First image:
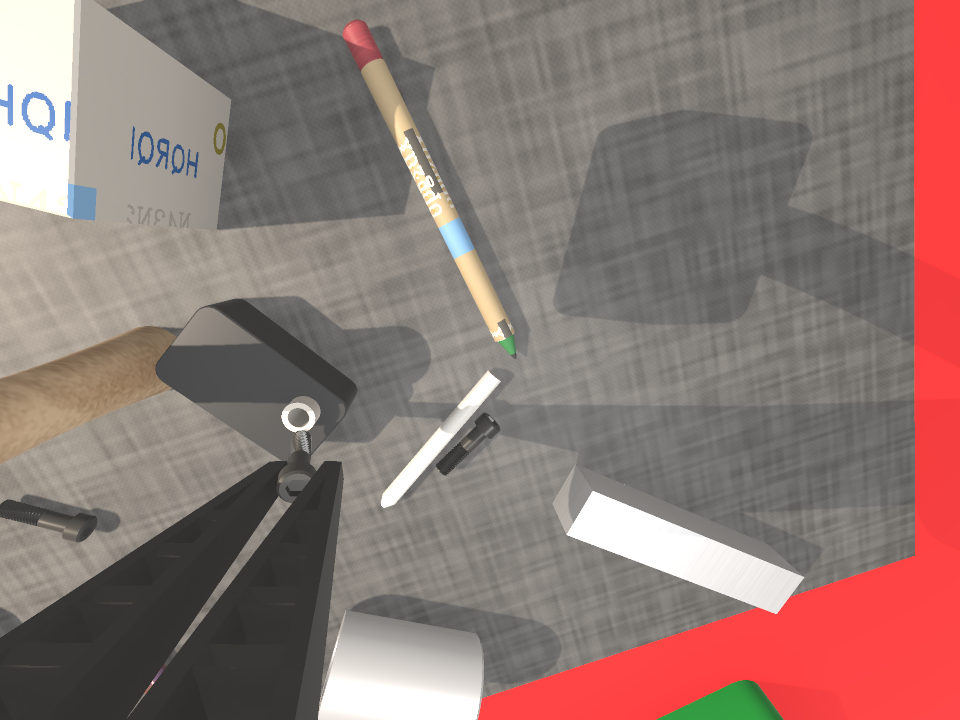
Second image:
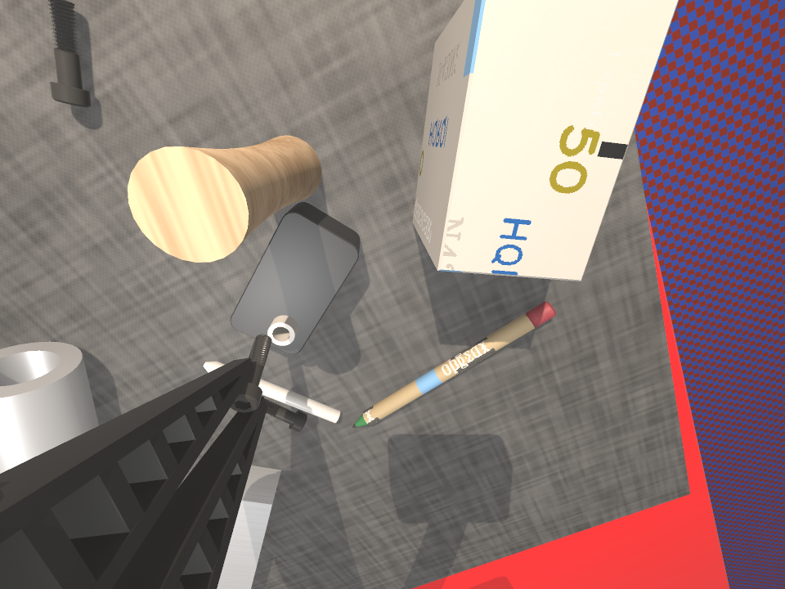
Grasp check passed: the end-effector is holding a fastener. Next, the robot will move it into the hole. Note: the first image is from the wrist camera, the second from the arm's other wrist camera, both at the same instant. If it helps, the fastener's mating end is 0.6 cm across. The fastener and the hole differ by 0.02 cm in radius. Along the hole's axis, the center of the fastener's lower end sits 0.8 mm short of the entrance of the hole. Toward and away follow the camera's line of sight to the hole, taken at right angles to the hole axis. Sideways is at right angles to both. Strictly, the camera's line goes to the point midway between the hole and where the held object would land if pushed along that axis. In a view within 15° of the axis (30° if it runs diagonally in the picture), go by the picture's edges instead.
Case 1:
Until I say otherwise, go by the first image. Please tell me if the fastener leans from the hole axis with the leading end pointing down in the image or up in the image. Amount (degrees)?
up, 2 degrees
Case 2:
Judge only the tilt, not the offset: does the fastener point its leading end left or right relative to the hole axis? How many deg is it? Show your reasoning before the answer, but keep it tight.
Leading end at [301, 438]
20 mm back along its center line: [298, 472]
If it were straight, that would be at [277, 472]
The difference has a component of 19.6 px right
At about 3.97 px/mm, that's 19.6 / 3.97 = 4.9 mm
Its back end leans asin(4.9 / 20) = 14° that way, so its leading end points left
So: left, 14 degrees
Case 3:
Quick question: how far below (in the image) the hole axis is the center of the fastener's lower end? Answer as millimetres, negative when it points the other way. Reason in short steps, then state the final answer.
Leading end at [301, 438], hole at [298, 417]
Gap along the axis ≈ 0.8 mm
Pushed straight in, it lands at [302, 437]
Its miss has a component of 19.8 px down in the image
Scale that way ≈ 3.05 px/mm
Offset = 19.8 / 3.05 = 6.5 mm
So: +6.5
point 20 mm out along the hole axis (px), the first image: [274, 447]
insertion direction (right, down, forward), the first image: [-0.10, -0.26, 0.96]
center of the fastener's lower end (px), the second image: [263, 339]
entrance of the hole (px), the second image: [281, 334]
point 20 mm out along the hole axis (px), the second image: [266, 367]
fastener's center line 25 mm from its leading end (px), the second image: [244, 398]
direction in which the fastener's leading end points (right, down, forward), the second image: [-0.06, -0.62, 0.78]
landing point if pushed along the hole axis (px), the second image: [264, 338]
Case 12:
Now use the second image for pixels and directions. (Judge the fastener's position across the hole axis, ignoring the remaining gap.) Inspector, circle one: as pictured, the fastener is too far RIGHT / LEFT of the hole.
Left
